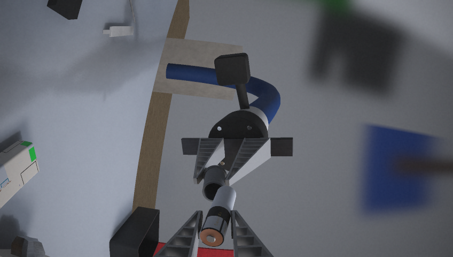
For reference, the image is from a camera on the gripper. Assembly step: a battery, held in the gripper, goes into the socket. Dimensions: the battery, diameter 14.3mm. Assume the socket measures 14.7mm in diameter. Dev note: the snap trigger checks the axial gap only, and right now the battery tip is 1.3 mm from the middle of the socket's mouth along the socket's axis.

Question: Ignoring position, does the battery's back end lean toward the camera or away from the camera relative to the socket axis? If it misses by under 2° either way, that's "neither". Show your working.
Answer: Tip at (226, 193)
50 mm back along its center line: (211, 237)
If it were straight, that would be at (227, 238)
The difference has a component of 1.3 px away from the camera
At about 1.35 px/mm, that's 1.3 / 1.35 = 1.0 mm
Its back end leans asin(1.0 / 50) = 1° that way, so its tip points toward the camera
=> neither
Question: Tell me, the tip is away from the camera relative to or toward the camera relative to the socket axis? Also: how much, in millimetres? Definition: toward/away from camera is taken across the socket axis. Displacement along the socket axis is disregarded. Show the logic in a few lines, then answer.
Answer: Tip at (226, 193), socket at (213, 192)
Gap along the axis ≈ 1.3 mm
Pushed straight in, it lands at (226, 193)
Its miss has a component of 0.8 px away from the camera
Scale that way ≈ 1.17 px/mm
Offset = 0.8 / 1.17 = 0.7 mm
=> away, 0.7 mm
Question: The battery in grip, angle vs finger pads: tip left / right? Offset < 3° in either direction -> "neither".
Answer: right
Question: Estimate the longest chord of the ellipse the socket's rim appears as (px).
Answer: 20 px
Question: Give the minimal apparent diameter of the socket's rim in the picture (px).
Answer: 17 px
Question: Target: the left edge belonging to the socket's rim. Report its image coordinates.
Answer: (203, 191)
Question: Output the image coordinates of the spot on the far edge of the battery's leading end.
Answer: (226, 202)
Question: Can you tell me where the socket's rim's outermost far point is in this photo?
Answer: (213, 200)
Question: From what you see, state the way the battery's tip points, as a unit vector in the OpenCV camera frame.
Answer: [0.17, -0.24, 0.96]
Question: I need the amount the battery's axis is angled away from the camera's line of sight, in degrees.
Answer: 32°
